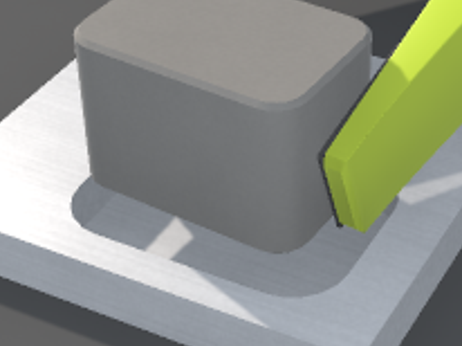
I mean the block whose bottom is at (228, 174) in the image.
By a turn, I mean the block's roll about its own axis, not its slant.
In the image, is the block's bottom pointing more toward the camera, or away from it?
away
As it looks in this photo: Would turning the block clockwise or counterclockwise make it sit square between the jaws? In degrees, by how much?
clockwise, 2.7°
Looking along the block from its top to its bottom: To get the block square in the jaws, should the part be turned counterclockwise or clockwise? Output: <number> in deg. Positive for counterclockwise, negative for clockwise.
-2.7
